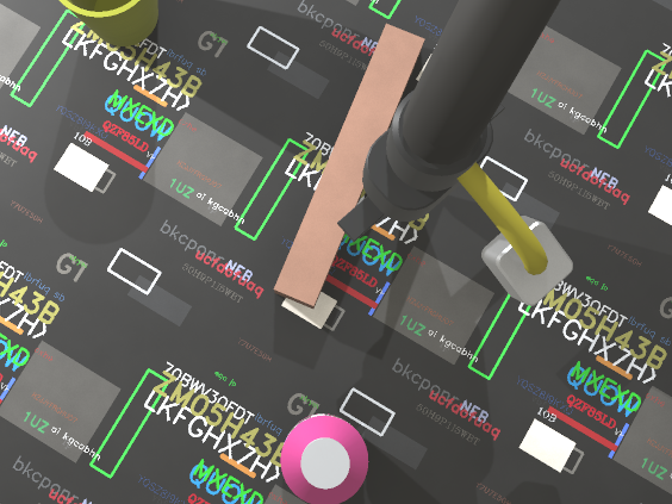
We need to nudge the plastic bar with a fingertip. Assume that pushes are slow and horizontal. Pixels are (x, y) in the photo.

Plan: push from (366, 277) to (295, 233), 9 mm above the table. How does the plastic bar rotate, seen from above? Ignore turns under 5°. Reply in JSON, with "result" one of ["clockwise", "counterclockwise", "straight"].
{"result": "clockwise"}
